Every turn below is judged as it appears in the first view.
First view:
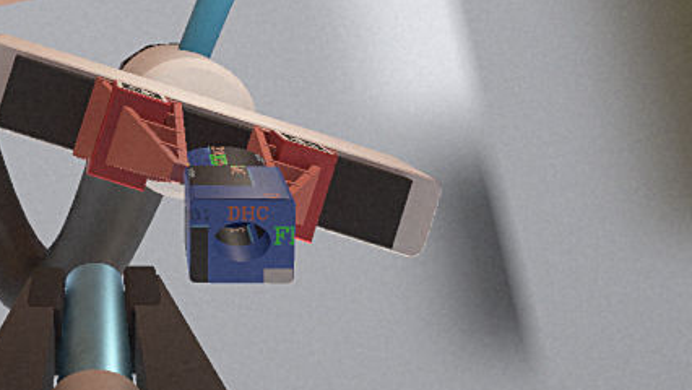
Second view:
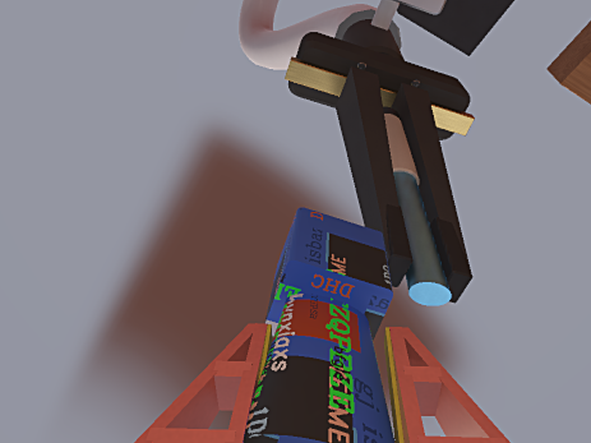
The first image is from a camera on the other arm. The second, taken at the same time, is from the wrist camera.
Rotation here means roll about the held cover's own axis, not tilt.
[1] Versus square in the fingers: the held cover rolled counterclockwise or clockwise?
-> counterclockwise
